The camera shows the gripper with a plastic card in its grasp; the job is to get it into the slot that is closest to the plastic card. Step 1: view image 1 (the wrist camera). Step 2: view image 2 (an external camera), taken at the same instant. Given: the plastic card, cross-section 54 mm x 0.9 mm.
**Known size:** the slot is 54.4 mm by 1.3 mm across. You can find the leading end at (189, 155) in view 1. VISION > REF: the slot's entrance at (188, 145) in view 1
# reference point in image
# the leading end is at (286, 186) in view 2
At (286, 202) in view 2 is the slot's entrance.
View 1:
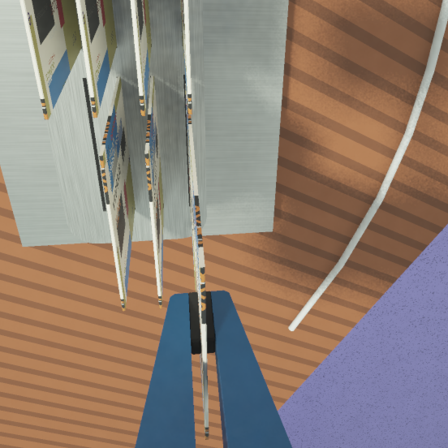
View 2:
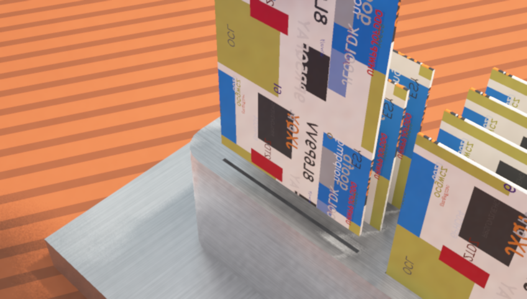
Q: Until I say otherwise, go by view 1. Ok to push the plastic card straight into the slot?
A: Yes. It's lined up and straight, so push it straight in.
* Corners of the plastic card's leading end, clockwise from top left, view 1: (185, 87), (188, 87), (192, 214), (190, 214)
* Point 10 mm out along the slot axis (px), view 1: (189, 159)
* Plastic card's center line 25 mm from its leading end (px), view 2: (289, 122)
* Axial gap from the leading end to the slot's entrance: 7.2 mm
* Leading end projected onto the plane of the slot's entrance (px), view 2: (286, 202)
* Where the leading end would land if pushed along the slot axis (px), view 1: (188, 145)
